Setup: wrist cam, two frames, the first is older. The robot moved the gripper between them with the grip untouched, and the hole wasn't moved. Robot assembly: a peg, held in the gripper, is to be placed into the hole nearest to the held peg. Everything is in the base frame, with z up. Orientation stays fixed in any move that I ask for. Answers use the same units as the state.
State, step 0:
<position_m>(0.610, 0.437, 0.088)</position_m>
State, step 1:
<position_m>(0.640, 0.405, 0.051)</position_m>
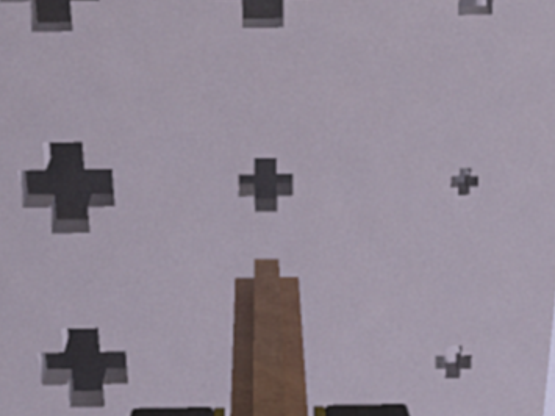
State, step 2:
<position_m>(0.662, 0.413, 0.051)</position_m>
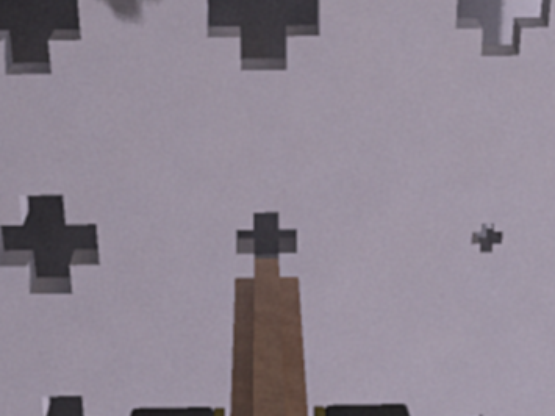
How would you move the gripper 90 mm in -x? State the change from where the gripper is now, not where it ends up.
(-0.090, 0.000, 0.000)
